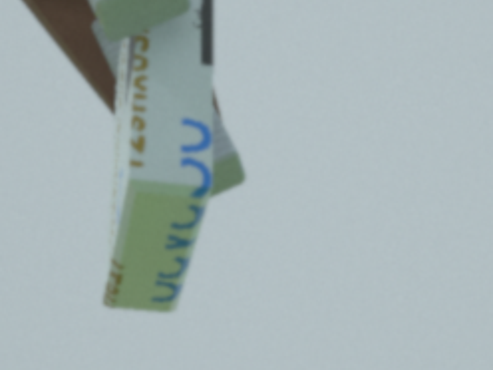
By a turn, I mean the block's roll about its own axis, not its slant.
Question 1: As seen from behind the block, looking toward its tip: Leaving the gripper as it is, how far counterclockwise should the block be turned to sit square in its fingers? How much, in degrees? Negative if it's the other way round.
-21

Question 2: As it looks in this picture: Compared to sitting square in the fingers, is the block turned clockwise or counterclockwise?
Clockwise
